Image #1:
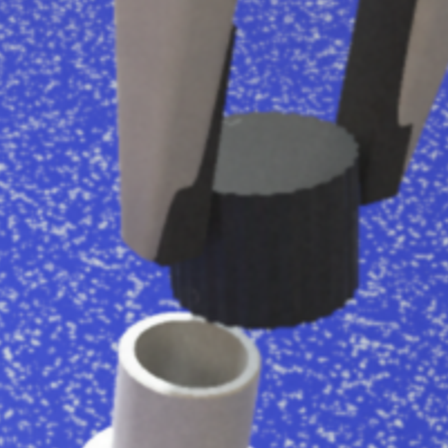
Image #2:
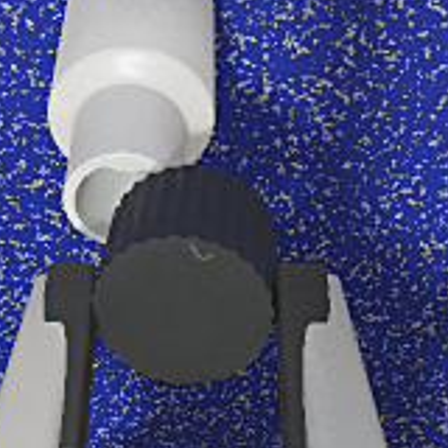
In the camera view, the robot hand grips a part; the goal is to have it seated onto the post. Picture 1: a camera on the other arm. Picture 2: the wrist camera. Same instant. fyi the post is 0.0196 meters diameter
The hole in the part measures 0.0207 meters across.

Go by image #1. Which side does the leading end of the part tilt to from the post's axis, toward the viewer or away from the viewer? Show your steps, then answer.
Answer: If it were straight, the part would be seen about 56° from end-on
It's seen about 60° from end-on
Its rear end leans 60 - 56 = 4° away from the viewer, so its leading end points toward the viewer
So: toward

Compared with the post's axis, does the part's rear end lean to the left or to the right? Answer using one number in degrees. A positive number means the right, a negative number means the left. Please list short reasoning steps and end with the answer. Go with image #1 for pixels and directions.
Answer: Leading end at [264, 282]
10 mm back along its center line: [262, 217]
If it were straight, that would be at [273, 220]
The difference has a component of 11.6 px to the left
At about 7.48 px/mm, that's 11.6 / 7.48 = 1.6 mm
Its rear end leans asin(1.6 / 10) = 9° that way, so its leading end points to the right
So: -9

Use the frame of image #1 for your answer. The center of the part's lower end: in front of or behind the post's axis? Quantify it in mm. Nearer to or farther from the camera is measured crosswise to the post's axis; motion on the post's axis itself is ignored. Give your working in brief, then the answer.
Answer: Image #1: leading end at [264, 282], post at [190, 352]
Image #2: leading end at [193, 237], post at [123, 203]
Let g be the gap along the axis, d the offset away from image #1's camera, and s the offset to the right in image #1
s ≈ 8.6 mm
In image #1 it looks 11.0 mm out along the axis: 0.81 g + 0.59 d - 0.01 s = 11.0
In image #2 it looks 4.3 mm out along the axis: 0.64 g - 0.64 d + 0.43 s = 4.3
Solving: g = 8.3 mm, d = 7.4 mm
So: 7.4 mm behind
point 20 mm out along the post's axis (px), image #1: [206, 230]
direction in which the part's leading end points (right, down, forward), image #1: [0.09, 0.87, 0.48]
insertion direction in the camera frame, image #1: [-0.05, 0.83, 0.56]
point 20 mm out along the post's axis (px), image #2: [116, 289]
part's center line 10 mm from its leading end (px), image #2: [187, 273]
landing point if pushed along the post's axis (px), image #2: [193, 203]
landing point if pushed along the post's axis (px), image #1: [256, 331]
